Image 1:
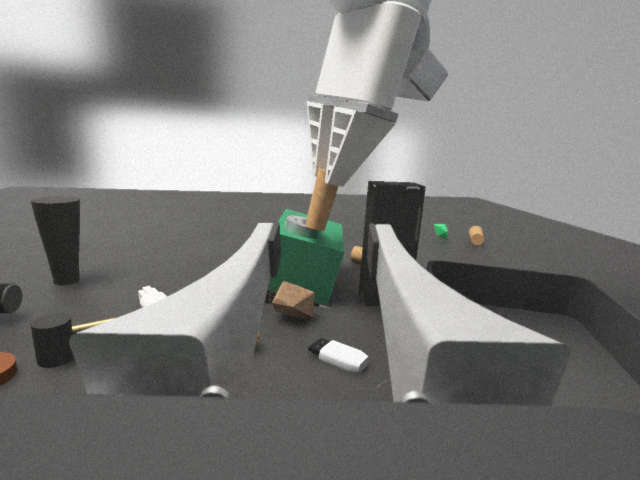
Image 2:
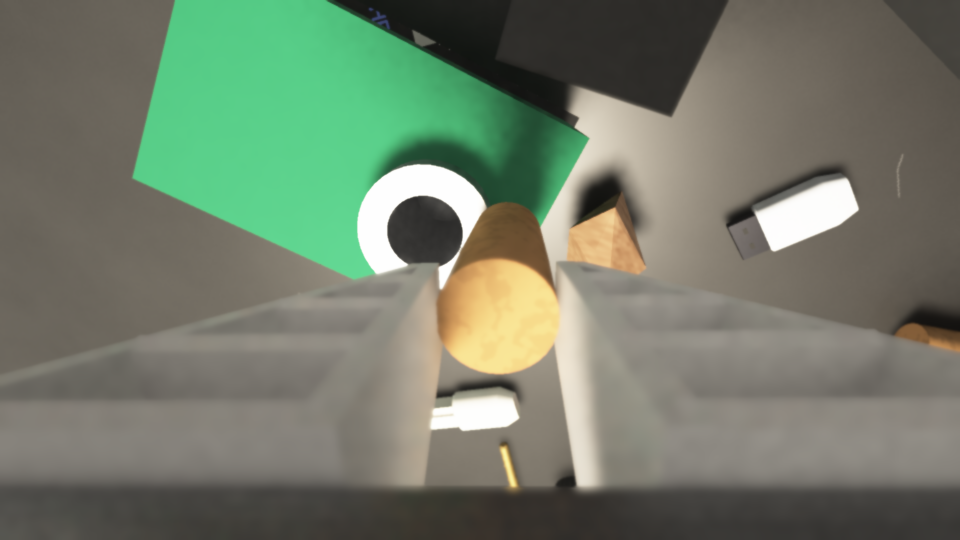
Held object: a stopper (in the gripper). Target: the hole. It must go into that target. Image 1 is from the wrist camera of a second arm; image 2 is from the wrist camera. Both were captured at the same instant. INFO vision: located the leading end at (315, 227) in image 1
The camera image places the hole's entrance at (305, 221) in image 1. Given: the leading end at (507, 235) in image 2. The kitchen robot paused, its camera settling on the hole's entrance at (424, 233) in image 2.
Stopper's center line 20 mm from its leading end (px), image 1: (321, 202)
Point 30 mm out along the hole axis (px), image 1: (315, 186)
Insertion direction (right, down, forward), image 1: [-0.27, 0.92, 0.27]
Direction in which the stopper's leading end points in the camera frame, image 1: [-0.26, 0.94, 0.23]
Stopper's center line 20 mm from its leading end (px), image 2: (503, 264)
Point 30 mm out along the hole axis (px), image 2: (400, 281)
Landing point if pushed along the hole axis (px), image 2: (507, 233)
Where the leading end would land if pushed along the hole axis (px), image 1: (314, 229)
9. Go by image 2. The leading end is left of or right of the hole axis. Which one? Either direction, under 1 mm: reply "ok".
Right
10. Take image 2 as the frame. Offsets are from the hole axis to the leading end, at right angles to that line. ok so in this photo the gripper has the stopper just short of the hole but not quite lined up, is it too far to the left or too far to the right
too far to the right
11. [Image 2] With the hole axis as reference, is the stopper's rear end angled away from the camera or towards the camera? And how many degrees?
0°
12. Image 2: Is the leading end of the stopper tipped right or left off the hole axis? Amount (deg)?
2° right
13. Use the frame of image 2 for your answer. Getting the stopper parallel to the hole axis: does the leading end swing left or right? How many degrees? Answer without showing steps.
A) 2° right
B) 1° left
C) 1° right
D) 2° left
D
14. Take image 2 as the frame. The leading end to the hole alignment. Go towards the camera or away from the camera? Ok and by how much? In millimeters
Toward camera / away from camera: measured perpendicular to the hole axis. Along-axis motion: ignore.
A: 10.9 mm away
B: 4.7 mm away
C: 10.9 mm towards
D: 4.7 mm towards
B
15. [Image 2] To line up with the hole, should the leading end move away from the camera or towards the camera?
Away
